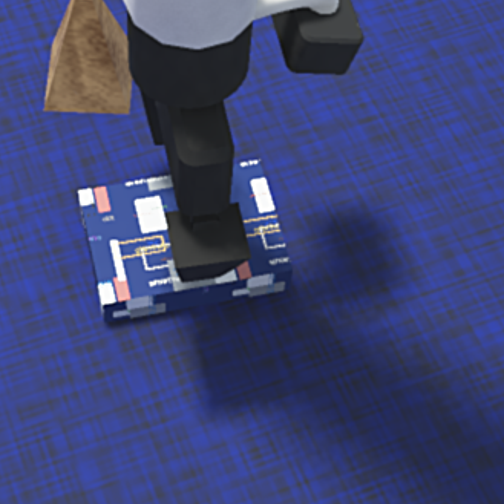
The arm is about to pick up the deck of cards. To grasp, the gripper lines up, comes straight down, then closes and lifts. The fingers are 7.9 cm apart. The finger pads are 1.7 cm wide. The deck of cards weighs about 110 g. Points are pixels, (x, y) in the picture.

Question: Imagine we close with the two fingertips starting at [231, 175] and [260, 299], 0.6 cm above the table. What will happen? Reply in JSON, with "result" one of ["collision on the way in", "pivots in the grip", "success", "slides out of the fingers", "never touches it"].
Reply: {"result": "success"}
